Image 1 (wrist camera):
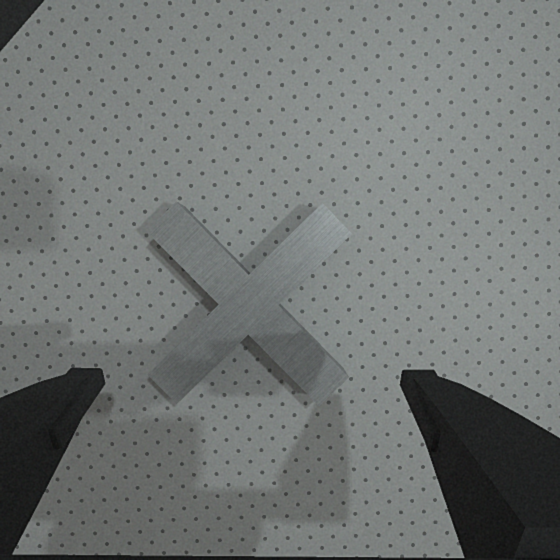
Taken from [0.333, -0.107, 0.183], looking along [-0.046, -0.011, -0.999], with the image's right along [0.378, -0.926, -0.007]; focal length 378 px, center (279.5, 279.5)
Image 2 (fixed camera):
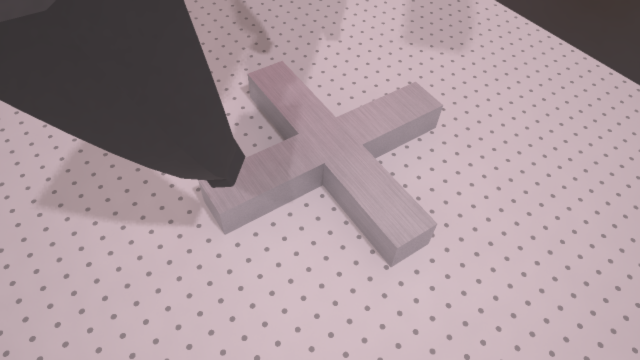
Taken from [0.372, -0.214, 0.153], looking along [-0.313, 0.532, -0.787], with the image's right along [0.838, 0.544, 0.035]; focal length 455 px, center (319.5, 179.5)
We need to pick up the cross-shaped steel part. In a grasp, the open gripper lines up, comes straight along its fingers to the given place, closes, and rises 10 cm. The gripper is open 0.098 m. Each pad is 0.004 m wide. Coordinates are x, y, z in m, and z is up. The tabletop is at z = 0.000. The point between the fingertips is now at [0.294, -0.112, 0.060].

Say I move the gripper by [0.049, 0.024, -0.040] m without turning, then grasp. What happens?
The fingers miss it, and close on air.
